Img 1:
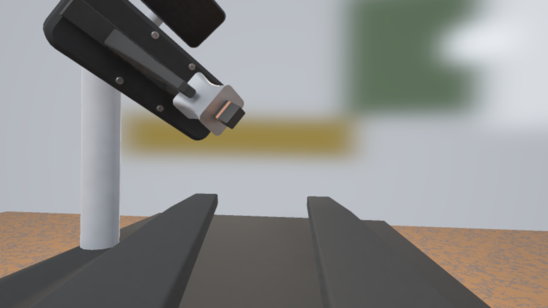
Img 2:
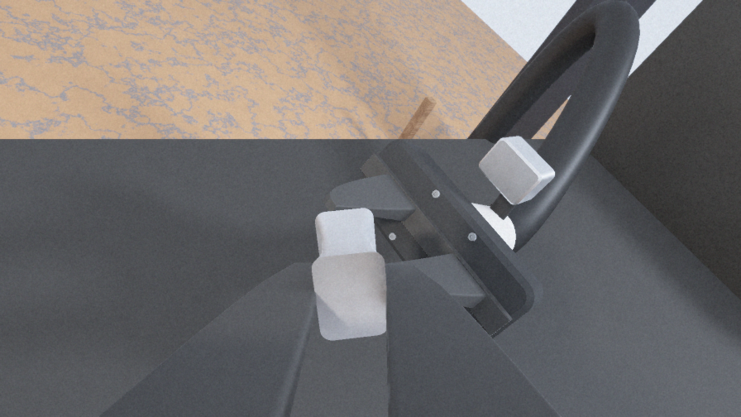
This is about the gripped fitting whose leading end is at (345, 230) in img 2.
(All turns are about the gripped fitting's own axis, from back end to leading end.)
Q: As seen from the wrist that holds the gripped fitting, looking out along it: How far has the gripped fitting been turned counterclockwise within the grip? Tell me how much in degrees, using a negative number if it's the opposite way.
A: 5
